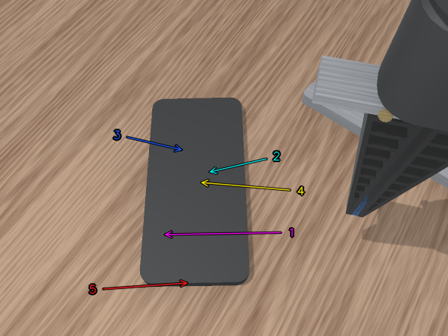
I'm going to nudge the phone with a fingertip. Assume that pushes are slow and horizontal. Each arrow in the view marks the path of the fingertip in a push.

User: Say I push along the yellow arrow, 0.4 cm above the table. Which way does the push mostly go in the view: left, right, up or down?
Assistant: left

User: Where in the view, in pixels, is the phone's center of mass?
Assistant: (196, 182)

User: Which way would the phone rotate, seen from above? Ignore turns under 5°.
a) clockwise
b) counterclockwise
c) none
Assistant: c
